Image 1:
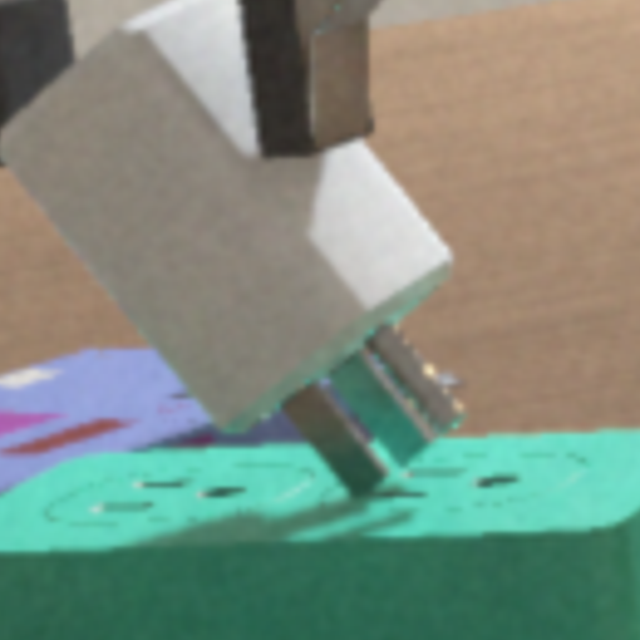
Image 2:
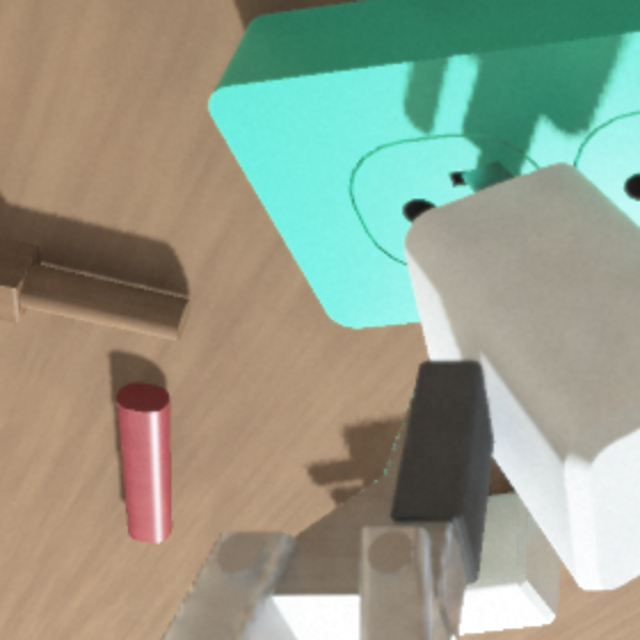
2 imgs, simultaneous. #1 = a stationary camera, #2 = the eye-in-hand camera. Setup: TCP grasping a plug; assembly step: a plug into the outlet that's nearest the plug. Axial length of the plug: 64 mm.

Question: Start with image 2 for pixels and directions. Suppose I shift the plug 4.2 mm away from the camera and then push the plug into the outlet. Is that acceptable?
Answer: No. Tilt the plug's tail end 30° left and 16° away from the camera, pivoting on its tip. Roll it 9° counterclockwise, as seen from its tail end. Then make that move, and slide it straight in.
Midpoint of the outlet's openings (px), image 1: (453, 482)
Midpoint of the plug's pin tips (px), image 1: (423, 451)
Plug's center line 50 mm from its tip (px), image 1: (175, 141)
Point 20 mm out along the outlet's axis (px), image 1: (433, 330)
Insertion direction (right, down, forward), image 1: [0.08, 0.97, 0.25]
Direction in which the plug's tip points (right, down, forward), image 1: [0.61, 0.78, 0.11]
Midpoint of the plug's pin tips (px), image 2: (456, 212)
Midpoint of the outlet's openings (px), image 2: (454, 208)
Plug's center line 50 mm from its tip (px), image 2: (622, 409)
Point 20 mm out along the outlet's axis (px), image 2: (438, 297)
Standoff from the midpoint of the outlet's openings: 5.1 mm
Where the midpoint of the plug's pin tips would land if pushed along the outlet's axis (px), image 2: (460, 191)
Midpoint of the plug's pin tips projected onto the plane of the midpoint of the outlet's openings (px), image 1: (428, 489)
